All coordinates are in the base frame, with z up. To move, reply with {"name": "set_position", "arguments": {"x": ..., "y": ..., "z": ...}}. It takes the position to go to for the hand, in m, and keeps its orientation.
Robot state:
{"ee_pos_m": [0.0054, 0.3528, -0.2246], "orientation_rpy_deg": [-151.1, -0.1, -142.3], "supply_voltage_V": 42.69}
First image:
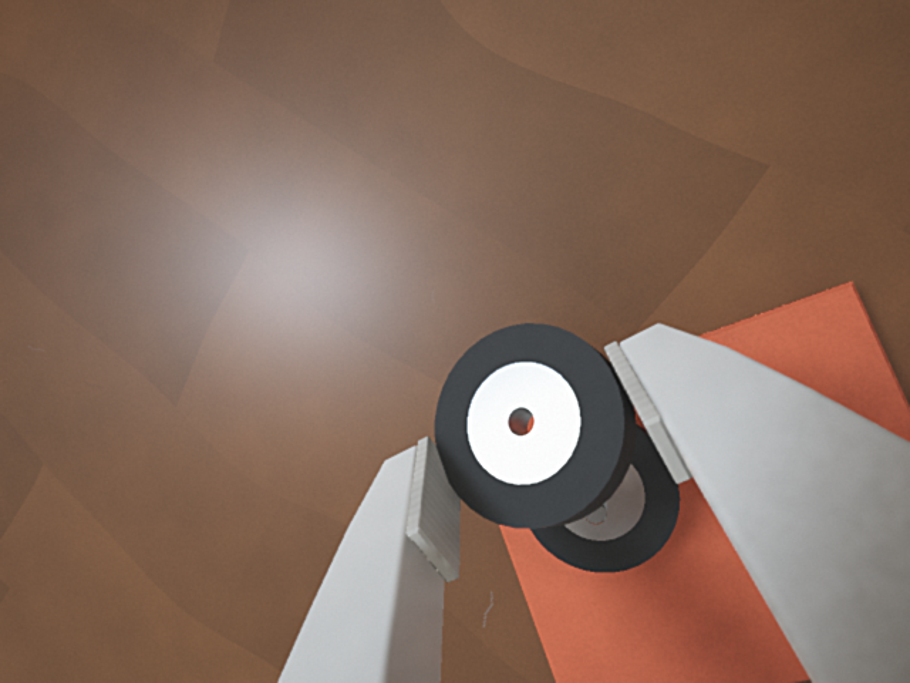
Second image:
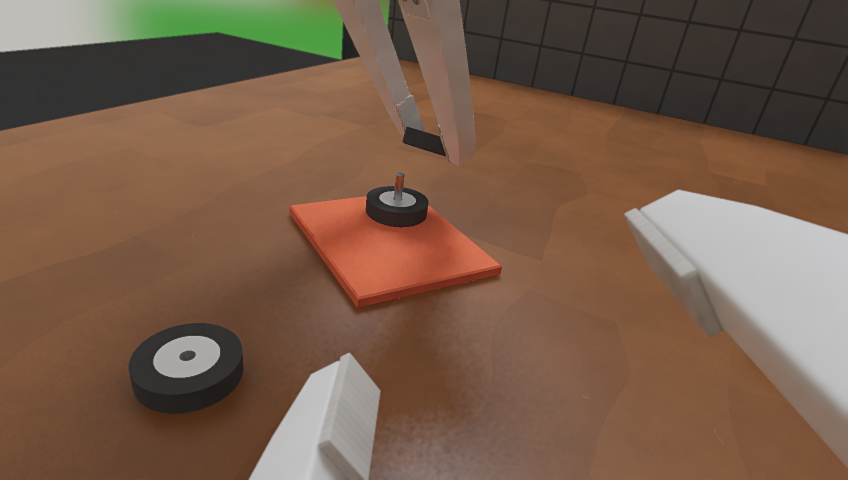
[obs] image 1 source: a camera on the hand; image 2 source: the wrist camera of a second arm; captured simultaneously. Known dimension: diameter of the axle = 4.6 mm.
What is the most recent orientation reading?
[-151.1, -0.1, -142.3]
